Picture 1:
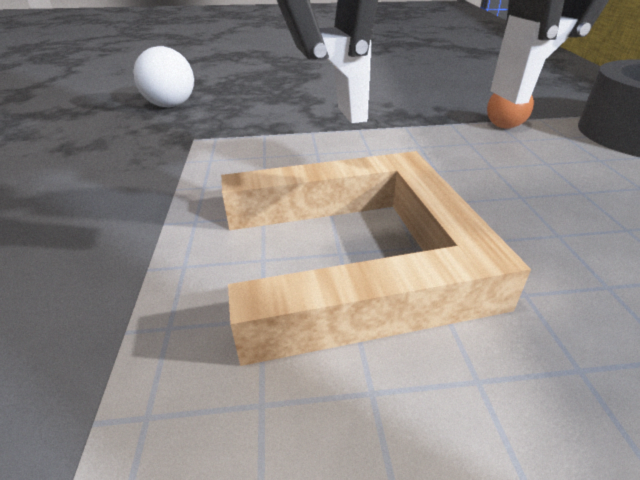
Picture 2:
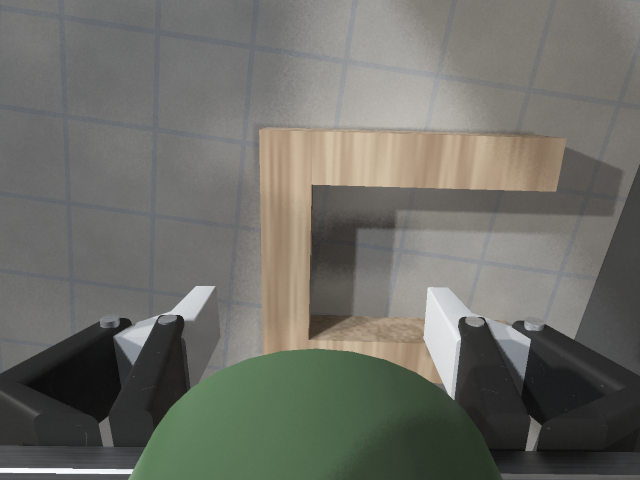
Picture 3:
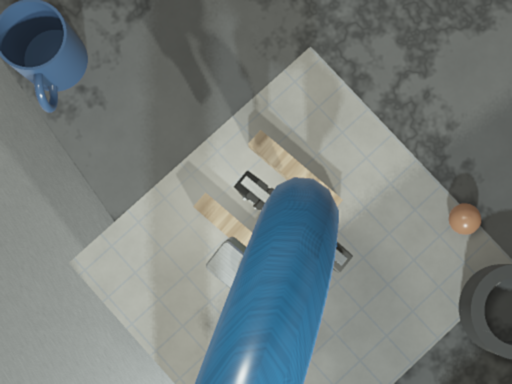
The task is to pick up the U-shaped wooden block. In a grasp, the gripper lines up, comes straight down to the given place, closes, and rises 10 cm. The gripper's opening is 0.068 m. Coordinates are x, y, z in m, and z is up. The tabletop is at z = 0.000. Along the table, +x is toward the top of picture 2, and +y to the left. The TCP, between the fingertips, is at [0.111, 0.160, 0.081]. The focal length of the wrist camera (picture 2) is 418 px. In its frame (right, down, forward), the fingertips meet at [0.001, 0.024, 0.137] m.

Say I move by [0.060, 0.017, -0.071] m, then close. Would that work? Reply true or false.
false

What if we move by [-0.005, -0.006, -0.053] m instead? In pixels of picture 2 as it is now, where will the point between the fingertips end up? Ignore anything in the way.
[335, 267]

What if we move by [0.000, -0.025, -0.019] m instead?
[390, 290]

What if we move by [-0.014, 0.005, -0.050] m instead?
[311, 289]

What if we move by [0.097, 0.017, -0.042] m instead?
[275, 12]
